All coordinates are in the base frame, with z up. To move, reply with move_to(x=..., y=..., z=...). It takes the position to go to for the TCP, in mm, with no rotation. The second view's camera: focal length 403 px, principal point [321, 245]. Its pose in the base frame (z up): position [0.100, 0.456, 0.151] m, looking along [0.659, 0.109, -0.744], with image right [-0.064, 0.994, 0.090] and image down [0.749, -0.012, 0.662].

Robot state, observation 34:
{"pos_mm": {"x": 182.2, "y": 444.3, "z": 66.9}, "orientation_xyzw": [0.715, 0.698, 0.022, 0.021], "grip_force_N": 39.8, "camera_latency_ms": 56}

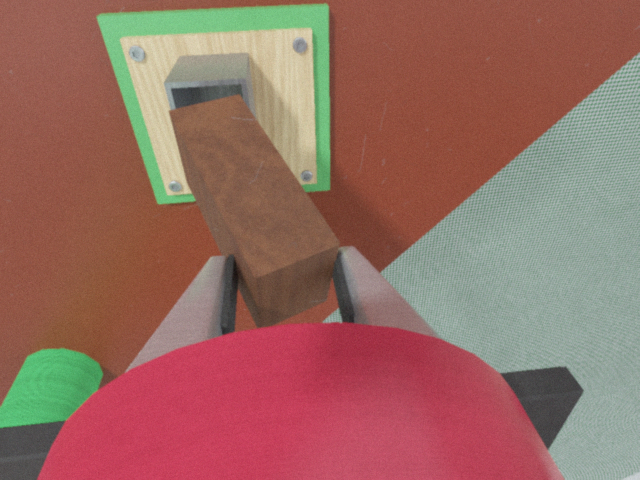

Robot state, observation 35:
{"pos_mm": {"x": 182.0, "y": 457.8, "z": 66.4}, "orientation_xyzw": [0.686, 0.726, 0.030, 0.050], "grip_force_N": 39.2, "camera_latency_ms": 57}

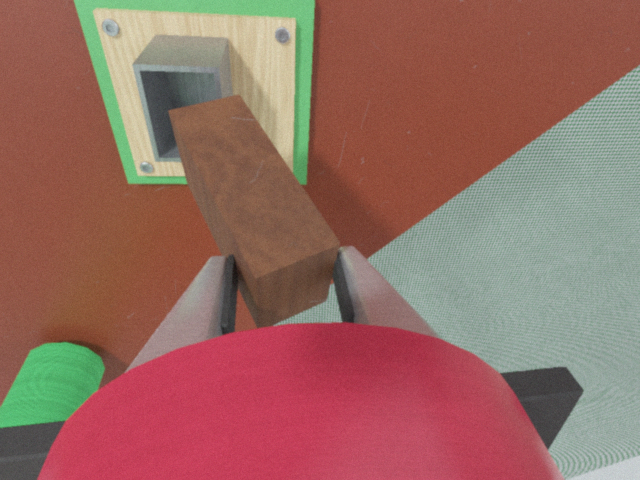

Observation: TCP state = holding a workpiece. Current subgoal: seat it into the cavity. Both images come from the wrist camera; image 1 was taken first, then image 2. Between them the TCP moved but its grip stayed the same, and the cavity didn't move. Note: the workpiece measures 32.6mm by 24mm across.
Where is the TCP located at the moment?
{"x": 182.0, "y": 457.8, "z": 66.4}
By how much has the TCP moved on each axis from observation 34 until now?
{"x": -0.2, "y": 13.5, "z": -0.5}
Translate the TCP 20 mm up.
move_to(x=182.0, y=457.8, z=86.4)
